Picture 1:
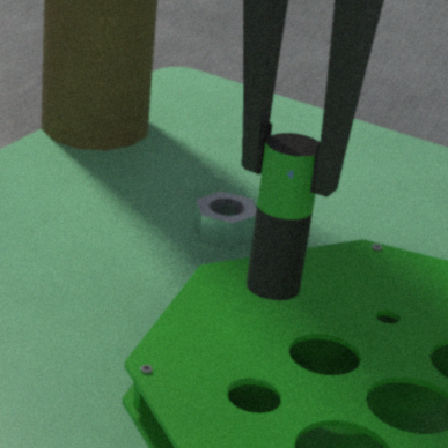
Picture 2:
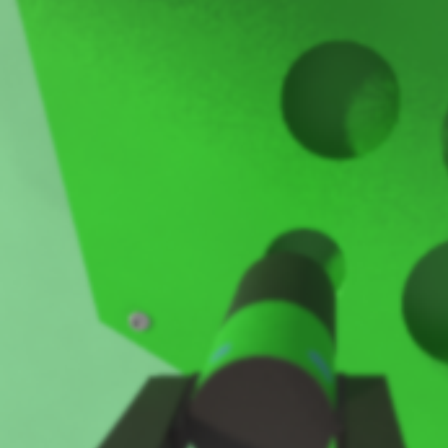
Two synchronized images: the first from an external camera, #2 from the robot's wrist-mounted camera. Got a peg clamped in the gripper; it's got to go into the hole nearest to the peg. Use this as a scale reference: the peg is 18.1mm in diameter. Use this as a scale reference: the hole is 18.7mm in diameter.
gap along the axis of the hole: 41 mm
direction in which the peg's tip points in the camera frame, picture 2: [-0.03, -0.19, 0.98]
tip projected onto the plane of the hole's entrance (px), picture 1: (260, 384)

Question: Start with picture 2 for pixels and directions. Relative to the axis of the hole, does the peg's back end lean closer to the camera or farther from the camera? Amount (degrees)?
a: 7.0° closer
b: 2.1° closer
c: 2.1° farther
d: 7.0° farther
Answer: b
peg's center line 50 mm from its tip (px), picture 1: (293, 151)
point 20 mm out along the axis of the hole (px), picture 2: (300, 298)
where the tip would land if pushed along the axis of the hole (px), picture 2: (297, 240)
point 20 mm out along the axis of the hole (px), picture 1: (260, 347)
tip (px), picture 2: (286, 300)
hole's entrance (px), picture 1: (254, 395)
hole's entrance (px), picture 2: (304, 269)

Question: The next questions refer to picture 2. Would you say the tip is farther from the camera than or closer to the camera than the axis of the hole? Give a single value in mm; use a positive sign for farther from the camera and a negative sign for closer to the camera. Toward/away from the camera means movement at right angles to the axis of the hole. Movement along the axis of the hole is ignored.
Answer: -6

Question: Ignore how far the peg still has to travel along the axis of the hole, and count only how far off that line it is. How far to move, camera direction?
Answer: 6 mm away from the camera.
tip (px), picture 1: (272, 286)

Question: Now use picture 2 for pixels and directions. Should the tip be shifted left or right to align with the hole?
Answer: right

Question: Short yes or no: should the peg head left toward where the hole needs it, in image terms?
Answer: No
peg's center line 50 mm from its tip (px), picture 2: (262, 416)

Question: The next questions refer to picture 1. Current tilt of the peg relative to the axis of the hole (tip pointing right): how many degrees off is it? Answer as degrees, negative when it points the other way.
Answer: -1.2

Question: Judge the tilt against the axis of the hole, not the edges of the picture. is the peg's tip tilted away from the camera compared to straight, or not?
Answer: no

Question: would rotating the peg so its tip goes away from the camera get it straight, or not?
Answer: yes

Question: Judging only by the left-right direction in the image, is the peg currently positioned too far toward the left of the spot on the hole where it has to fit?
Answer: No
